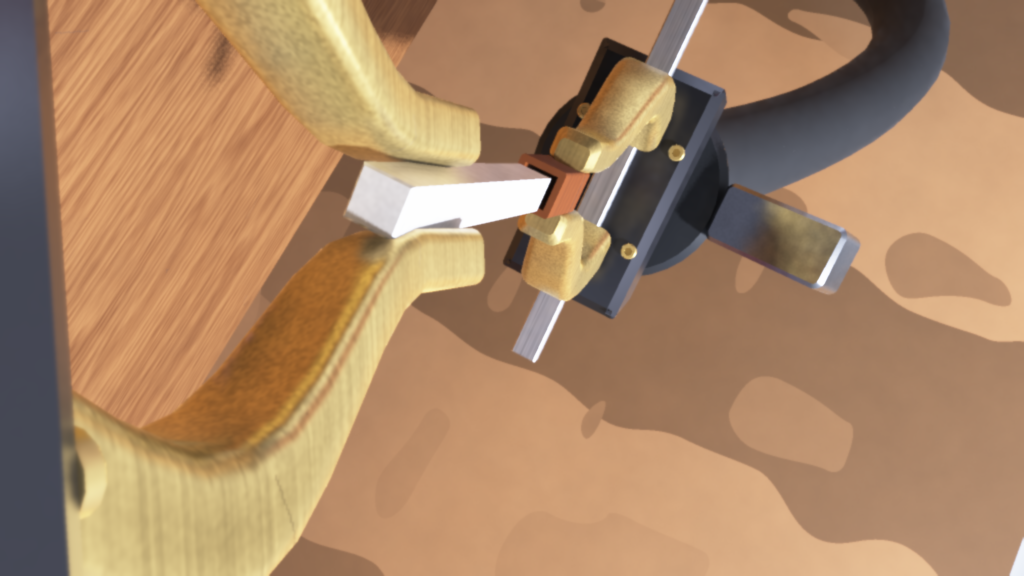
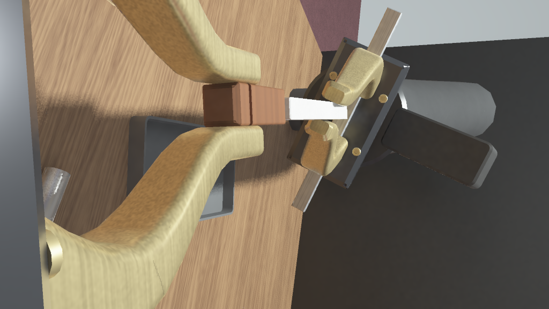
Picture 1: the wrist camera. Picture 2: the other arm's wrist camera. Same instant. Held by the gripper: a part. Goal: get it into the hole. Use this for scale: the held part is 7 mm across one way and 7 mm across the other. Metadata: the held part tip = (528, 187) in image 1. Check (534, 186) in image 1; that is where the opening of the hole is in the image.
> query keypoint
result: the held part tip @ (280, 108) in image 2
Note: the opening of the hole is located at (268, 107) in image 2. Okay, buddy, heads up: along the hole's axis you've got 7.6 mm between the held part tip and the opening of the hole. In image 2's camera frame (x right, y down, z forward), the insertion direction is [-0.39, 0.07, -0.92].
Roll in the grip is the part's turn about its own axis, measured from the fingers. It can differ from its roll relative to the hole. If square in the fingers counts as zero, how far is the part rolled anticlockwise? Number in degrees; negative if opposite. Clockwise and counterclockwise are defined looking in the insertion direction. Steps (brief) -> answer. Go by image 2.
Across its tip, its midline runs from (279, 97) to (280, 119)
Square in the fingers, that would run from (284, 98) to (275, 118)
So it's rolled about 28° clockwise
Answer: -28

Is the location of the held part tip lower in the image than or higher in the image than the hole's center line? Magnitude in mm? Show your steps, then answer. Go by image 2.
Tip at (280, 108), hole at (268, 107)
Gap along the axis ≈ 7.6 mm
Pushed straight in, it lands at (270, 108)
Its miss has a component of 0.6 px toward the bottom of the picture
Scale that way ≈ 3.32 px/mm
Offset = 0.6 / 3.32 = 0.2 mm
Answer: lower, 0.2 mm

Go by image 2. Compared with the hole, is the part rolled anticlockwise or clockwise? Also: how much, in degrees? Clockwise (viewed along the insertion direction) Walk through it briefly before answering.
Across its tip, its midline runs from (279, 97) to (280, 119)
Matched to the hole, that would run from (279, 97) to (280, 119)
So it's rolled about 0°
Answer: 0°

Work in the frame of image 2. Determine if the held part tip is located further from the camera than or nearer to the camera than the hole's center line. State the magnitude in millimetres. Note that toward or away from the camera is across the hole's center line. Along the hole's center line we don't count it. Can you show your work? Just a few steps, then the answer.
Image 2: tip at (280, 108), hole at (268, 107)
Image 1: tip at (528, 187), hole at (534, 186)
Let g be the gap along the axis, d the offset away from image 2's camera, and s the offset downward in image 2
s ≈ 0.2 mm
In image 2 it looks 3.6 mm out along the axis: 0.41 g - 0.91 d = 3.6
In image 1 it looks 1.2 mm out along the axis: 0.23 g + 0.88 d - 0.4 s = 1.2
Solving: g = 7.6 mm, d = -0.5 mm
Answer: nearer, 0.5 mm

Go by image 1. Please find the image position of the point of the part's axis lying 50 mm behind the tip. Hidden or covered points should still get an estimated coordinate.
(443, 195)

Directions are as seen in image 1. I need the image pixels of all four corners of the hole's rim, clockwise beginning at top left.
(525, 161), (558, 177), (543, 210), (511, 195)

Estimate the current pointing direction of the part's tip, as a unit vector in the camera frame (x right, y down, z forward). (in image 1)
[0.25, -0.13, 0.96]

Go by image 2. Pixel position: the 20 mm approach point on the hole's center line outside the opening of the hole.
(292, 108)

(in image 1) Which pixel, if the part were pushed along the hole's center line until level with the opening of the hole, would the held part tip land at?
(537, 186)
